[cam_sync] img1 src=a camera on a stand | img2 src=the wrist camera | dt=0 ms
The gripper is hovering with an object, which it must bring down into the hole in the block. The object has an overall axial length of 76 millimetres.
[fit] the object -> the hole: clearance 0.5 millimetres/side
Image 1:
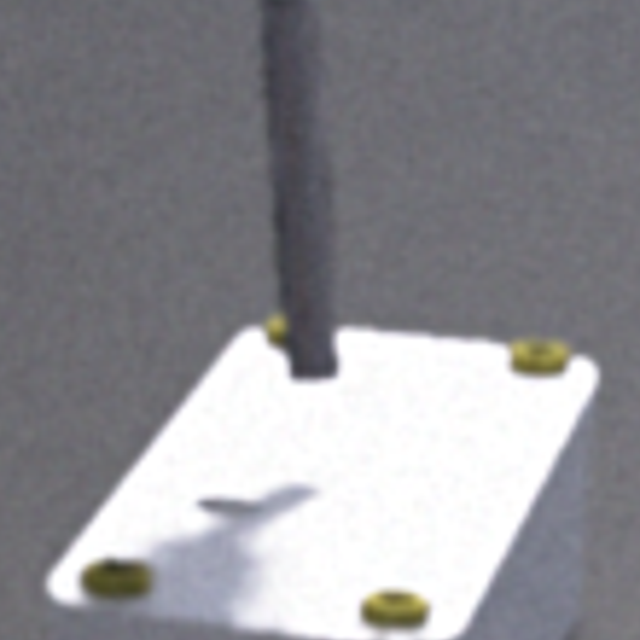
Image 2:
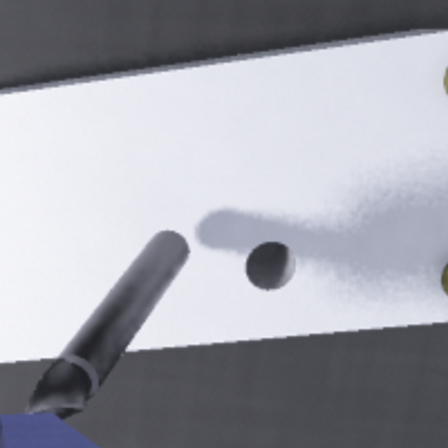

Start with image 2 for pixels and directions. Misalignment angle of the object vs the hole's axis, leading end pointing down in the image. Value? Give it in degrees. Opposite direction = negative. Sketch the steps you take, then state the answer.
Leading end at (169, 248)
30 mm back along its center line: (86, 361)
If it were straight, that would be at (177, 306)
The difference has a component of 64.0 px down in the image
At about 9.84 px/mm, that's 64.0 / 9.84 = 6.5 mm
Its tail end leans asin(6.5 / 30) = 13° that way, so its leading end points up in the image
Final answer: -13
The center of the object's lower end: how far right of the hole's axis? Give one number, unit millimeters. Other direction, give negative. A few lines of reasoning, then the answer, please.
Leading end at (169, 248), hole at (270, 266)
Gap along the axis ≈ 7.8 mm
Pushed straight in, it lands at (168, 237)
Its miss has a component of 104.5 px left
Scale that way ≈ 7.98 px/mm
Offset = 104.5 / 7.98 = 13.1 mm
Final answer: -13.1
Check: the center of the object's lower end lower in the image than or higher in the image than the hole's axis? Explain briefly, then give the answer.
Leading end at (169, 248), hole at (270, 266)
Gap along the axis ≈ 7.8 mm
Pushed straight in, it lands at (168, 237)
Its miss has a component of 25.6 px up in the image
Scale that way ≈ 7.81 px/mm
Offset = 25.6 / 7.81 = 3.3 mm
Final answer: higher
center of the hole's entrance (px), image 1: (224, 504)
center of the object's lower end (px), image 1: (314, 384)
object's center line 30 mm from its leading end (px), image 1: (292, 49)
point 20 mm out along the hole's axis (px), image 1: (233, 285)
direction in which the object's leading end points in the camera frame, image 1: [0.07, 1.00, 0.01]
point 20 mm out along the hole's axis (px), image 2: (290, 302)
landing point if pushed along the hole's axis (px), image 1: (310, 467)
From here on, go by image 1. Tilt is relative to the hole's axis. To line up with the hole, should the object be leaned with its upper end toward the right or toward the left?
Its upper end should be leaned toward the right.
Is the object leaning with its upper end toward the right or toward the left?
Its upper end is leaning toward the left.
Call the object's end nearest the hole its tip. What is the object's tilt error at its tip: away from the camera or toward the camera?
The tip is off by 20° toward the camera.
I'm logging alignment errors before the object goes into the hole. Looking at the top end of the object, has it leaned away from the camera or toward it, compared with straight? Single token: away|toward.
away
